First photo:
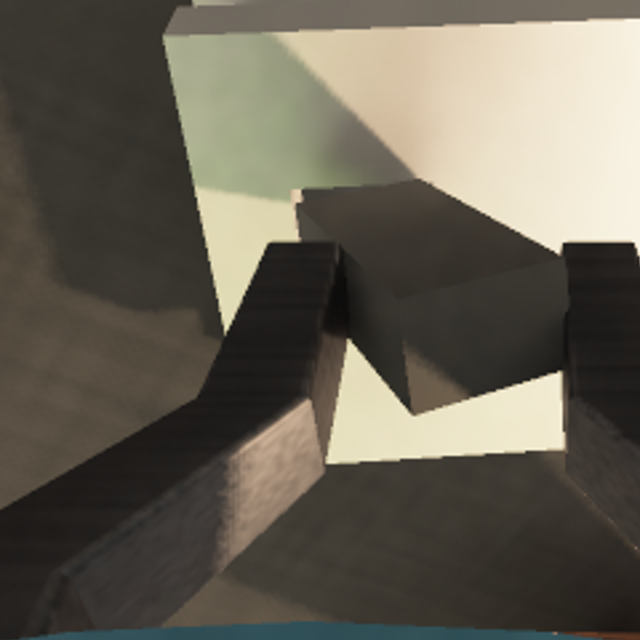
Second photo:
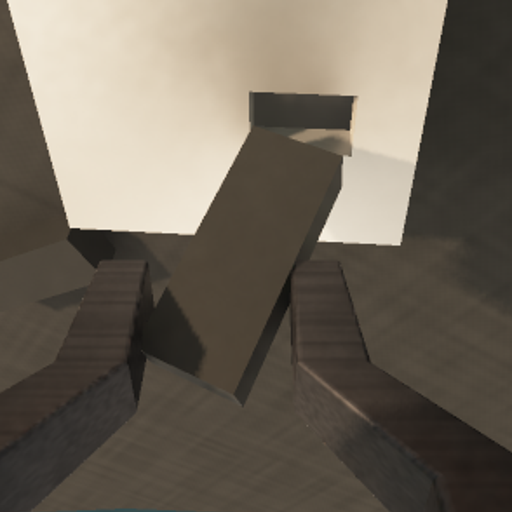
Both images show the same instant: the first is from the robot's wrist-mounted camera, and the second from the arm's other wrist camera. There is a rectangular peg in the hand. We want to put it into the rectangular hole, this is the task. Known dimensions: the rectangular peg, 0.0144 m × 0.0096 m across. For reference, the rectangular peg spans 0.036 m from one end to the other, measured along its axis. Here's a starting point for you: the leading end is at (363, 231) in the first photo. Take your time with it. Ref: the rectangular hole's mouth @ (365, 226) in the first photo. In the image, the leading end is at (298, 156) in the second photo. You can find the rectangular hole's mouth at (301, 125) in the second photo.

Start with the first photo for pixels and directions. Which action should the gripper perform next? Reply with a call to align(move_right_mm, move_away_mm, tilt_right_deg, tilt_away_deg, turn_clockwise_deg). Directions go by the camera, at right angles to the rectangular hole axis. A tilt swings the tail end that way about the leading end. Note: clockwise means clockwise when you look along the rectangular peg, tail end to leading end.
align(0.2, 2.7, -17, 26, 0)
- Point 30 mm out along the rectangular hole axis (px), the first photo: (348, 428)
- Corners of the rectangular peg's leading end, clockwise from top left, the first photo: (294, 203), (419, 178), (428, 258), (306, 287)
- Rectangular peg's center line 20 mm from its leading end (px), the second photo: (242, 270)
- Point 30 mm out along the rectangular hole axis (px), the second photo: (294, 271)
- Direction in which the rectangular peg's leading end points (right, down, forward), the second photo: [0.42, -0.82, 0.39]
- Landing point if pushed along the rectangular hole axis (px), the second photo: (299, 138)
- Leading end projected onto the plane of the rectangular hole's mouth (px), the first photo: (366, 207)

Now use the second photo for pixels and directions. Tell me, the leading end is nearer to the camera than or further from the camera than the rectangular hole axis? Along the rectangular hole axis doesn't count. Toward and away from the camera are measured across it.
Further

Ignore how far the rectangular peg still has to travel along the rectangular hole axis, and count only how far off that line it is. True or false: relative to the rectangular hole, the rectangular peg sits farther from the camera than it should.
True
